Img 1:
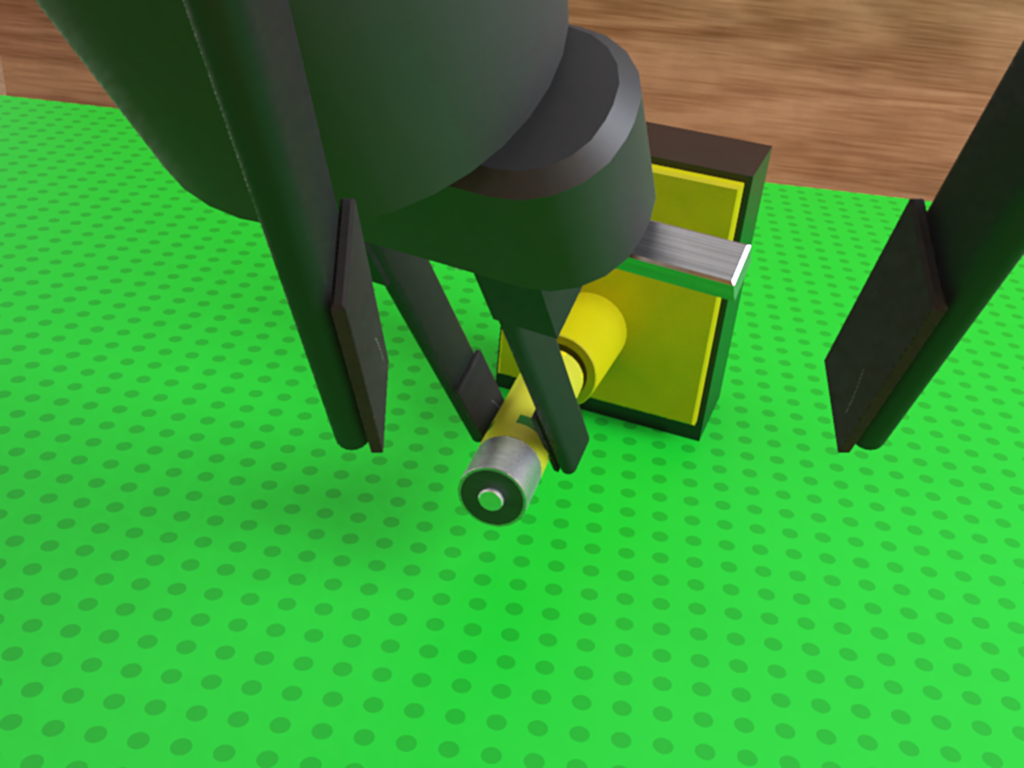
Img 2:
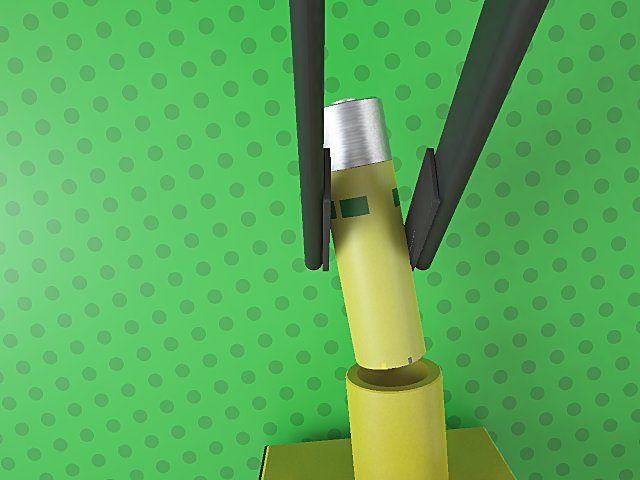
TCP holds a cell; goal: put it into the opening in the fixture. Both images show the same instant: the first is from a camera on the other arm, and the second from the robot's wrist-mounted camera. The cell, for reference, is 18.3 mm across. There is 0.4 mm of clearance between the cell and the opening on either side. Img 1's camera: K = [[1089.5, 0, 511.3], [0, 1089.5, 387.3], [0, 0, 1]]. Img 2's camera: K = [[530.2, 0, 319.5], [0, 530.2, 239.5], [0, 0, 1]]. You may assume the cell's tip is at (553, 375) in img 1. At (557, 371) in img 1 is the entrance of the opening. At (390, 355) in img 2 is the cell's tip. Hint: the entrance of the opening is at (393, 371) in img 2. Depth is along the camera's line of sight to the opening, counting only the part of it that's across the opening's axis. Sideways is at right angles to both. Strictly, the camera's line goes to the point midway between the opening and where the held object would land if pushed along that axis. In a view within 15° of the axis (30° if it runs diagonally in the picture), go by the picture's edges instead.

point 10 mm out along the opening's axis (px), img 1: (546, 386)
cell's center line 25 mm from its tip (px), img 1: (532, 417)
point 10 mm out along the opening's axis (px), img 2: (390, 335)
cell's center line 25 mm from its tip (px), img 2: (373, 263)
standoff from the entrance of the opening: 4.8 mm
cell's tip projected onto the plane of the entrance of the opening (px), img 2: (392, 373)
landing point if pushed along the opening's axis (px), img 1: (558, 368)
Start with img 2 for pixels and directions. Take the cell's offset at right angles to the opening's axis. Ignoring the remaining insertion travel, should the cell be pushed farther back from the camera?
Yes.
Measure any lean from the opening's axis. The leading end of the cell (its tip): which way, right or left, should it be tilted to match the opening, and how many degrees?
Left, 6°
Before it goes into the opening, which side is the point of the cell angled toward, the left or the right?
It's angled toward the right.
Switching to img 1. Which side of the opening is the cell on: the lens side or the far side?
the lens side
